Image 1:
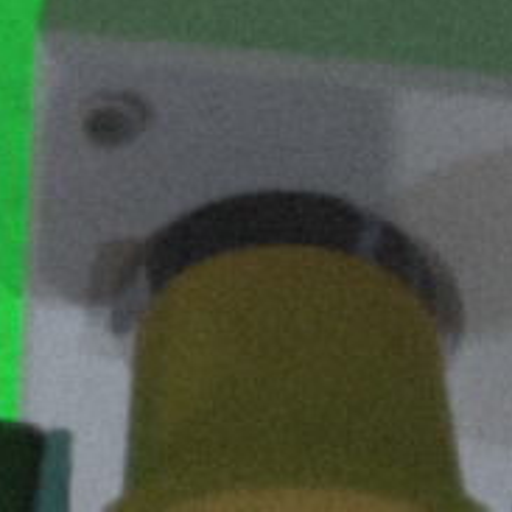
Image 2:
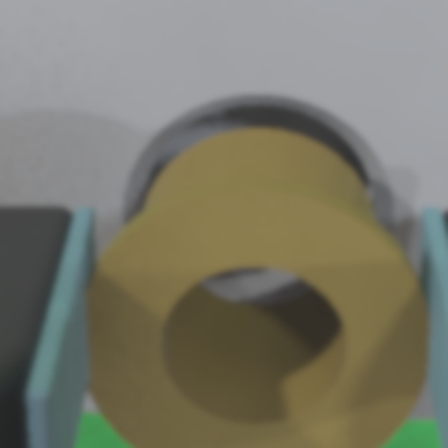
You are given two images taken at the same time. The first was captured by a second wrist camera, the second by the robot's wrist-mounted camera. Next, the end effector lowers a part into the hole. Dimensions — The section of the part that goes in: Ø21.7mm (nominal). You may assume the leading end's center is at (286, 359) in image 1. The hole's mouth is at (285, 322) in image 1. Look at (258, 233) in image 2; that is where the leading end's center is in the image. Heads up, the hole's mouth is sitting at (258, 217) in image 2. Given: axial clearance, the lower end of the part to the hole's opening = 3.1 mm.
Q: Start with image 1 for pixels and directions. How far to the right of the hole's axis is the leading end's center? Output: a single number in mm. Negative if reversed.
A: -0.1
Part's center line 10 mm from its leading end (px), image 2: (256, 288)
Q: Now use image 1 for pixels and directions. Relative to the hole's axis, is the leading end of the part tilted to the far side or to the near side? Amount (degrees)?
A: 0°
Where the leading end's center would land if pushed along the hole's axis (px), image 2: (259, 218)
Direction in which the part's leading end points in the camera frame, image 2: [0.02, -0.44, 0.90]
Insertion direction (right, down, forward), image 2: [0.02, -0.43, 0.90]
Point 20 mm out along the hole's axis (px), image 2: (254, 329)
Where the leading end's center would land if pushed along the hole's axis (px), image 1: (284, 322)
